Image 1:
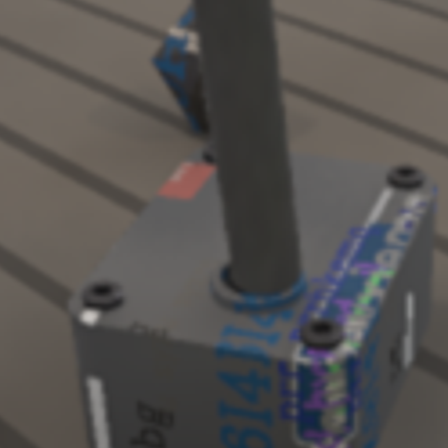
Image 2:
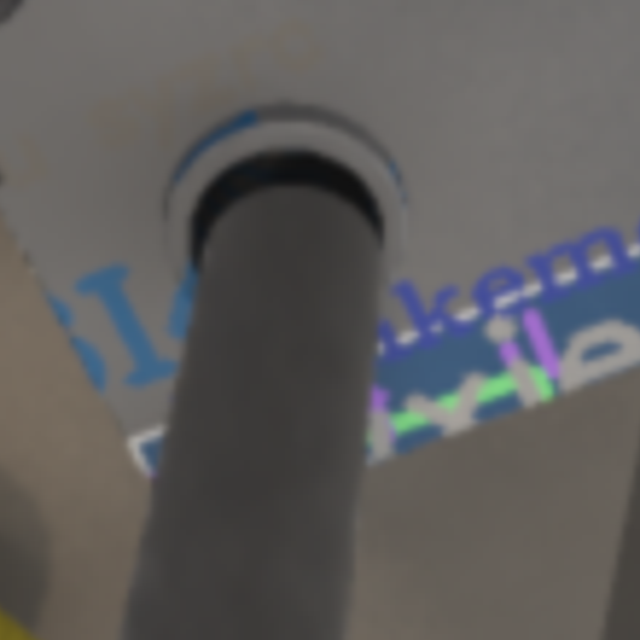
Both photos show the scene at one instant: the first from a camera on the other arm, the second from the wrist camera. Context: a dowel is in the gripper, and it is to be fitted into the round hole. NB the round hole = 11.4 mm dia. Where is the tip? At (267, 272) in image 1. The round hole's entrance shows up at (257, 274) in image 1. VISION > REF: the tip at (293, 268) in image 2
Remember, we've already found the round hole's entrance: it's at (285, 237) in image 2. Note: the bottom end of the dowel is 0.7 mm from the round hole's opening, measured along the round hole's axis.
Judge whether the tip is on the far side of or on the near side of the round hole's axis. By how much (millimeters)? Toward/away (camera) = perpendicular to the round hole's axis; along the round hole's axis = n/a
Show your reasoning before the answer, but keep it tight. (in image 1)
Image 1: tip at (267, 272), round hole at (257, 274)
Image 2: tip at (293, 268), round hole at (285, 237)
Let g be the gap along the axis, d the offset away from image 1's camera, and s the offset to the right in image 1
s ≈ 1.5 mm
In image 1 it looks 0.2 mm out along the axis: 0.85 g + 0.53 d = 0.2
In image 2 it looks 1.8 mm out along the axis: 0.48 g - 0.57 d + 0.67 s = 1.8
Solving: g = 0.7 mm, d = -0.8 mm
So: near side, 0.8 mm
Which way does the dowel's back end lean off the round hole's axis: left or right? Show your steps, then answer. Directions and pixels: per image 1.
Tip at (267, 272)
30 mm back along its center line: (244, 96)
If it were straight, that would be at (261, 87)
The difference has a component of 17.6 px left
At about 7.33 px/mm, that's 17.6 / 7.33 = 2.4 mm
Its back end leans asin(2.4 / 30) = 5° that way, so its tip points right
So: left
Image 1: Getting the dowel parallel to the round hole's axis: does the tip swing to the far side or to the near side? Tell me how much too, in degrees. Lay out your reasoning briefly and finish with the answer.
Tip at (267, 272)
30 mm back along its center line: (244, 96)
If it were straight, that would be at (261, 87)
The difference has a component of 6.8 px to the near side
At about 3.03 px/mm, that's 6.8 / 3.03 = 2.2 mm
Its back end leans asin(2.2 / 30) = 4° that way, so its tip points to the far side
So: near side, 4°
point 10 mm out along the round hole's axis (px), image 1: (255, 216)
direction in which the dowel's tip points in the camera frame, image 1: [0.08, 0.81, 0.58]
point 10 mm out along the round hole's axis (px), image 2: (291, 326)
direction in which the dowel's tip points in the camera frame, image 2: [0.12, -0.62, 0.77]
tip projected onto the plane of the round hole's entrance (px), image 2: (293, 262)
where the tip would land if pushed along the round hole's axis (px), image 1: (267, 276)
